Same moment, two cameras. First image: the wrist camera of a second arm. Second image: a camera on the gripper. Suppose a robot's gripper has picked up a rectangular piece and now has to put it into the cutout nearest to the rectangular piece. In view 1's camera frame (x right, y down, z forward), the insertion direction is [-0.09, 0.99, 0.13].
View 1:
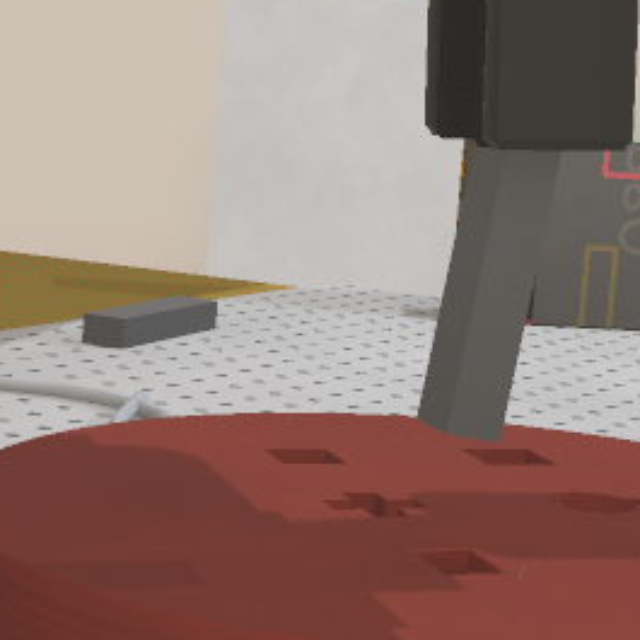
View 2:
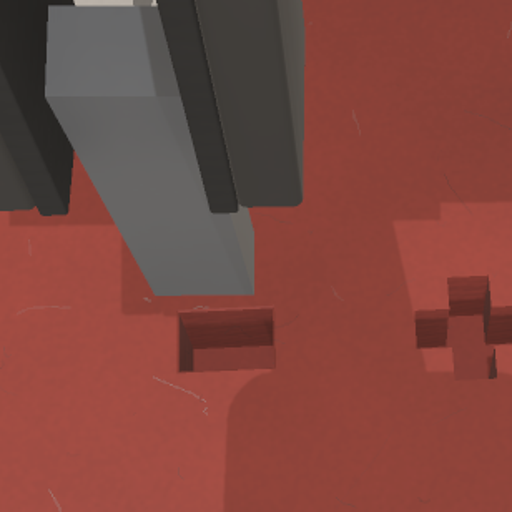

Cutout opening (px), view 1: (457, 561)
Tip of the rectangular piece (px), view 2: (205, 264)

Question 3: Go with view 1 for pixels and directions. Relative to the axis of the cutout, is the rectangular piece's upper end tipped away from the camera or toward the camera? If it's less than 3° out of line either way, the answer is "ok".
Away

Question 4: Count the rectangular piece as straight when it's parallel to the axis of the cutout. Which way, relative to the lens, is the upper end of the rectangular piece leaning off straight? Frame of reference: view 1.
Away from the lens
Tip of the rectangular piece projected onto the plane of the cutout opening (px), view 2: (225, 327)
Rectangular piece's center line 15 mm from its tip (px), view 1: (488, 287)
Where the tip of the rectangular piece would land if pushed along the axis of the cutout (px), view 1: (446, 561)
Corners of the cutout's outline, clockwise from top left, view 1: (411, 549), (469, 548), (505, 572), (445, 574)

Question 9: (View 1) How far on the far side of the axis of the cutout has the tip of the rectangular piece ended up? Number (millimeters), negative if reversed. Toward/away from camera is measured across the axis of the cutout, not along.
-0.5

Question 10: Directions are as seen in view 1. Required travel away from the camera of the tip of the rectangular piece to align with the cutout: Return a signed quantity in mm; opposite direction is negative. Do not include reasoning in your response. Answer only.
0.5
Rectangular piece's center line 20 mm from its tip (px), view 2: (170, 175)
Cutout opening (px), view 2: (225, 338)
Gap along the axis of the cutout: 13.8 mm

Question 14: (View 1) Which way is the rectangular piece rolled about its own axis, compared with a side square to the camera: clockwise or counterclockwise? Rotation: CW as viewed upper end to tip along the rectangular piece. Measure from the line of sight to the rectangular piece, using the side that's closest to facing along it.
Counterclockwise

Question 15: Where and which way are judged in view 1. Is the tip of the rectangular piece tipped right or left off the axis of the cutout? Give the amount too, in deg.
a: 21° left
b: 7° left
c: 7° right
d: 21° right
b

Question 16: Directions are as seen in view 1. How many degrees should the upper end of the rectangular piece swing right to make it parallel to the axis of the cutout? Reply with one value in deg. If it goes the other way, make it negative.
-7
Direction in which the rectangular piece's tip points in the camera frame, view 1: [-0.21, 0.98, 0.06]
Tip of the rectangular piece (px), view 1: (457, 430)

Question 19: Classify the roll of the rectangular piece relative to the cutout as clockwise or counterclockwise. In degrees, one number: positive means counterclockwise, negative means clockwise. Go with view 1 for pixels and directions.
-2

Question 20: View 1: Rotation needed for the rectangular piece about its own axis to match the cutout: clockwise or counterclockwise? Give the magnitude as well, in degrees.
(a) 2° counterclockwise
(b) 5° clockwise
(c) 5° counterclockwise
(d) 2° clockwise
a
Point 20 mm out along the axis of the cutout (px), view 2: (194, 244)
